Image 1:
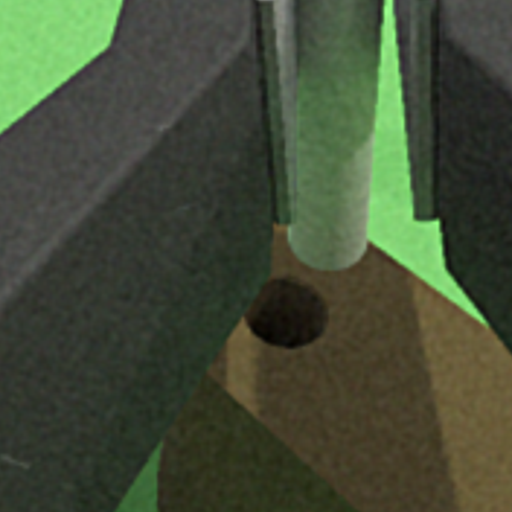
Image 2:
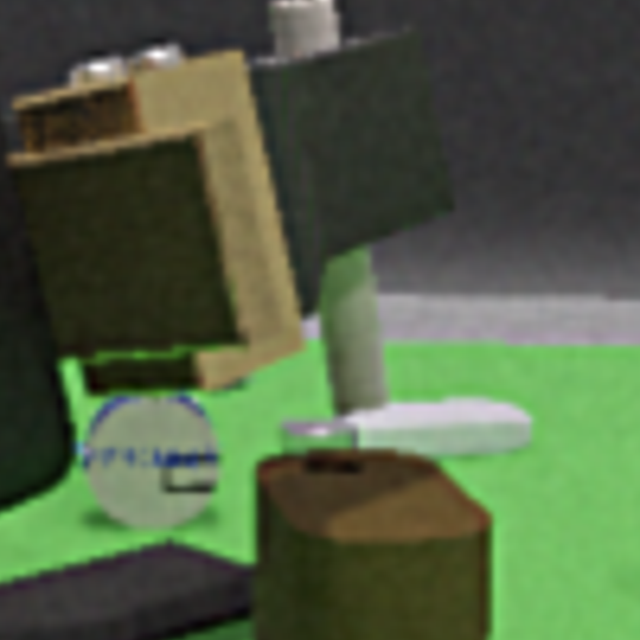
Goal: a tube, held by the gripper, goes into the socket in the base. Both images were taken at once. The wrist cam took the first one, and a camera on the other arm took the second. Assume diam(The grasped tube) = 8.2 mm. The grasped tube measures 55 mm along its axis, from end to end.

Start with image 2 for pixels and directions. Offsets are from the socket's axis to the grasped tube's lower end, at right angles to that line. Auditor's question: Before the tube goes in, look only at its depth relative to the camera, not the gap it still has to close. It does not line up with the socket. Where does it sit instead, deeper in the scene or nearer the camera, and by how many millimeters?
Nearer the camera, 0.7 mm
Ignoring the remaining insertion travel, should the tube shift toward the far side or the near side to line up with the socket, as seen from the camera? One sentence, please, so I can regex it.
It should shift toward the far side.
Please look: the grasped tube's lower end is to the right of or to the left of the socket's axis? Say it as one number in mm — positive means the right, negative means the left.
3.8
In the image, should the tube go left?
Yes
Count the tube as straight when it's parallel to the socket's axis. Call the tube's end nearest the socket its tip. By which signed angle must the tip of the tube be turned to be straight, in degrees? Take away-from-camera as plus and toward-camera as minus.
-2°
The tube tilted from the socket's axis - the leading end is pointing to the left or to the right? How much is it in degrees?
9 deg right
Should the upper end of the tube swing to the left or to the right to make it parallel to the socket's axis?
right
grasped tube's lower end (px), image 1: [327, 236]
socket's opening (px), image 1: [284, 310]
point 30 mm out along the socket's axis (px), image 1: [324, 71]
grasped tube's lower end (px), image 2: [361, 406]
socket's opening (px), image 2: [333, 466]
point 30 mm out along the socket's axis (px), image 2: [334, 250]
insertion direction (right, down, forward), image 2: [0.00, 0.96, 0.27]
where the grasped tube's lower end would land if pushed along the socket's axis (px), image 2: [360, 467]
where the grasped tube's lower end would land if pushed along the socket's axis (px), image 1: [316, 300]
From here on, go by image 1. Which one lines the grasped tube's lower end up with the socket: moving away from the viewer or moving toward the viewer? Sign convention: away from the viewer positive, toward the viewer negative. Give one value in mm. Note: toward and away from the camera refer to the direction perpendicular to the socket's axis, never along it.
-2.2
